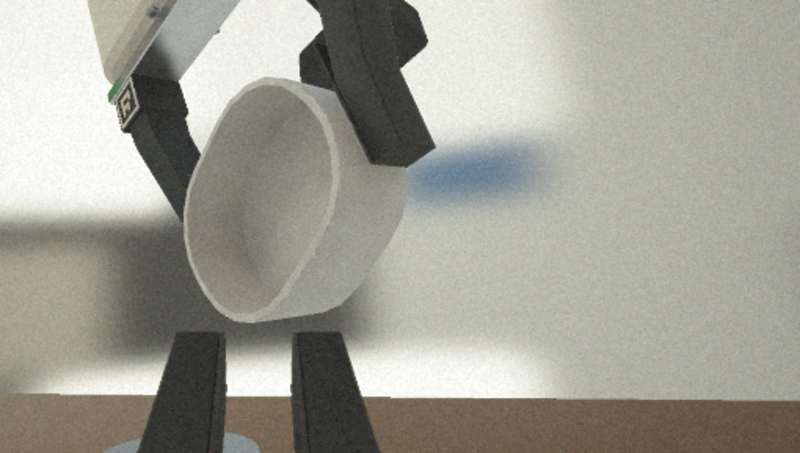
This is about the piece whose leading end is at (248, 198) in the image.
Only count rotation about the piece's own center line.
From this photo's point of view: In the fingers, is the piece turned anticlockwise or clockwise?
anticlockwise
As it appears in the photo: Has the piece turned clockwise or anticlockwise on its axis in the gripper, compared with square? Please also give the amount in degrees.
anticlockwise, 23°
